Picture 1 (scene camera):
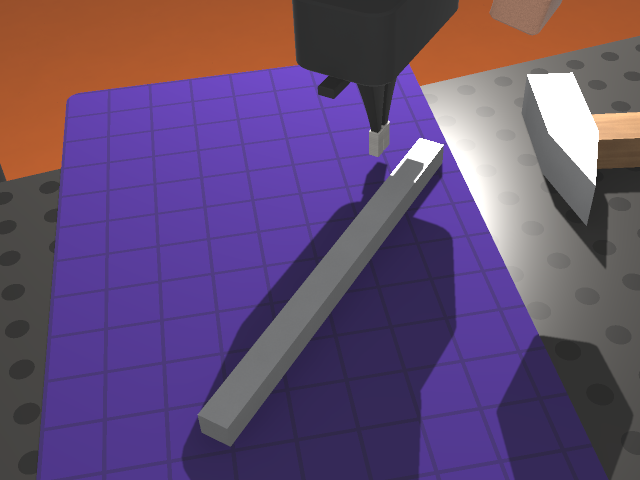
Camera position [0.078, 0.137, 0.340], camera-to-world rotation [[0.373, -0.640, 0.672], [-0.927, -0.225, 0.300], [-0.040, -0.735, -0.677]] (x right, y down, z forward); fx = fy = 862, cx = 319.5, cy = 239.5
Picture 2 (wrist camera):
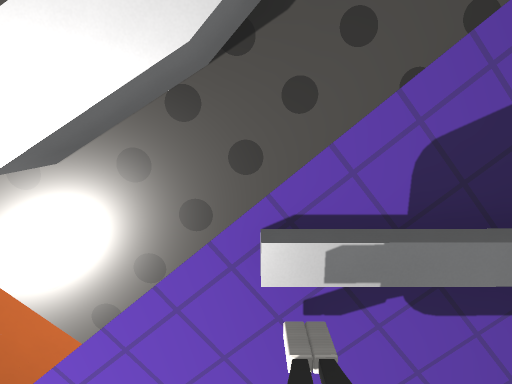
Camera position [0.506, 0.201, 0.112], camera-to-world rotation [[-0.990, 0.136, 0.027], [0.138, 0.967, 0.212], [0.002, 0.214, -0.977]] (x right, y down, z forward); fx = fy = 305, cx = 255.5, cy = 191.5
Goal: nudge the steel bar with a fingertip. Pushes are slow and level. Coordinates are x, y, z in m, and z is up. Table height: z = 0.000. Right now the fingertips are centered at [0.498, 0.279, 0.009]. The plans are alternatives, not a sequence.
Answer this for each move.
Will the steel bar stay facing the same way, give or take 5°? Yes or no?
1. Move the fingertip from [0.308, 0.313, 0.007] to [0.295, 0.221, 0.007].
No
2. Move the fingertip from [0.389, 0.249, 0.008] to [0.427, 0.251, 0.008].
Yes
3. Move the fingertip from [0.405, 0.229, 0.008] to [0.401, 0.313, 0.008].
No
